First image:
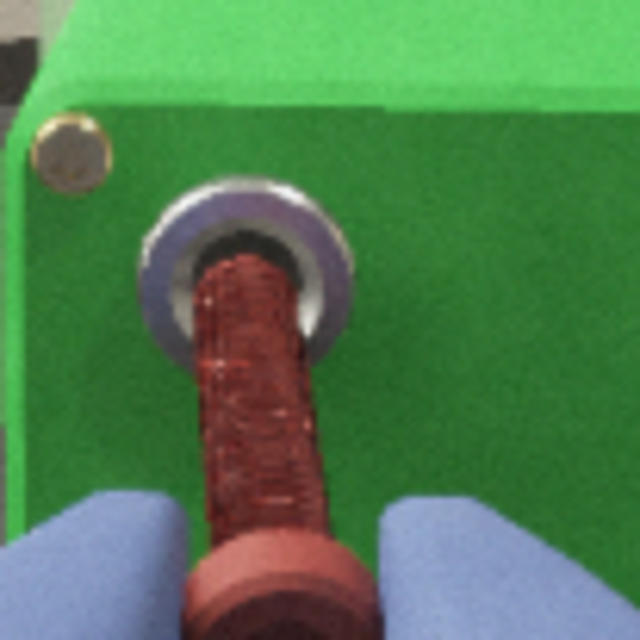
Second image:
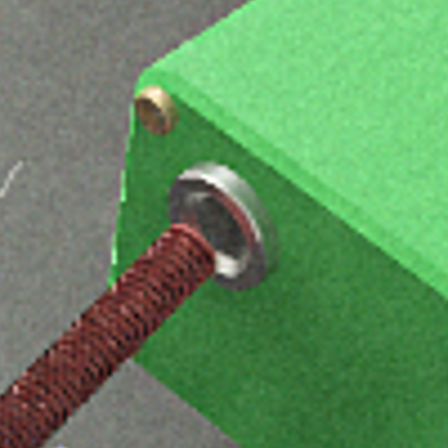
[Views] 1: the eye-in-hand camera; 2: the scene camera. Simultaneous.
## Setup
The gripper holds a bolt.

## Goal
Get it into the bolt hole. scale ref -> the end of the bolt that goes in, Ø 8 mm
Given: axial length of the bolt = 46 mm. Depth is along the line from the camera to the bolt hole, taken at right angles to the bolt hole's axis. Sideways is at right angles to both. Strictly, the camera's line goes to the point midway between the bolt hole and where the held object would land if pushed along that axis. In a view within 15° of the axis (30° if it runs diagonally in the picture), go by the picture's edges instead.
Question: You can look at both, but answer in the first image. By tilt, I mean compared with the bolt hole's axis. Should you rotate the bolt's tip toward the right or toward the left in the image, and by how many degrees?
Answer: Toward the right, 4.8°

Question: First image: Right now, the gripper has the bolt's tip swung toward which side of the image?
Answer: Left

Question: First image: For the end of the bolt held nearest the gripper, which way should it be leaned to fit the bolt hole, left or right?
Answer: left

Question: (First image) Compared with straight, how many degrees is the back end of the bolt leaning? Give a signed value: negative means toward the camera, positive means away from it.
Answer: +11.4°

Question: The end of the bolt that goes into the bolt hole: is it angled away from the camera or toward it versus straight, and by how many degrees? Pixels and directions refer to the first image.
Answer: Toward the camera, 11.4°
